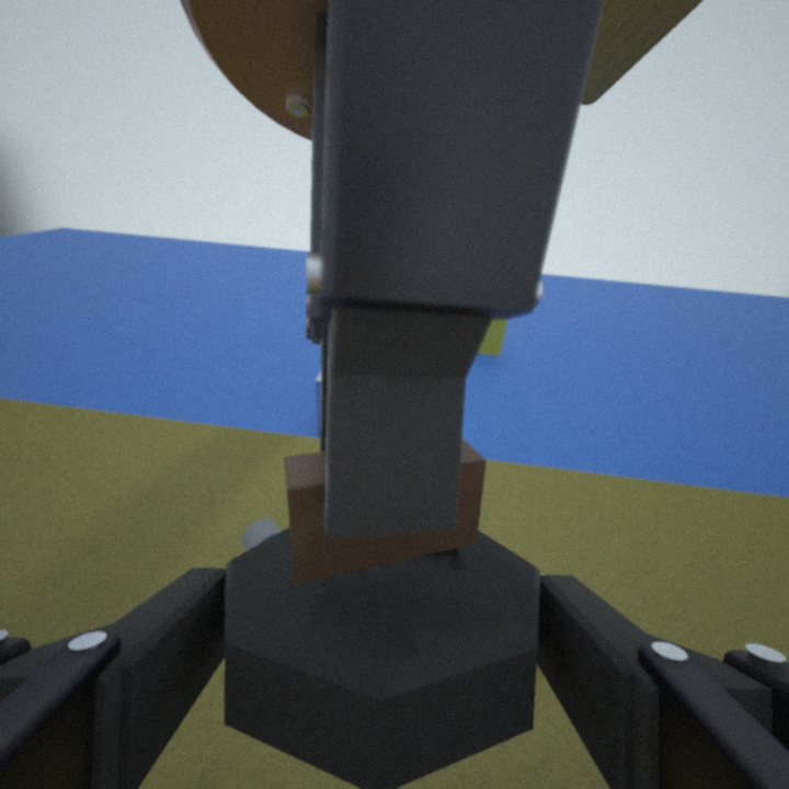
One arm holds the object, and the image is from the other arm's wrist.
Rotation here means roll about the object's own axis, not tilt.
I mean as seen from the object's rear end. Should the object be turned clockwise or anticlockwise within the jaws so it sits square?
Clockwise

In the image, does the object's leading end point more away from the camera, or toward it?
Away

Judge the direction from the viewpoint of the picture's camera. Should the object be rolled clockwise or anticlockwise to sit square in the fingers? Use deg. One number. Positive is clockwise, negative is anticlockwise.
+4
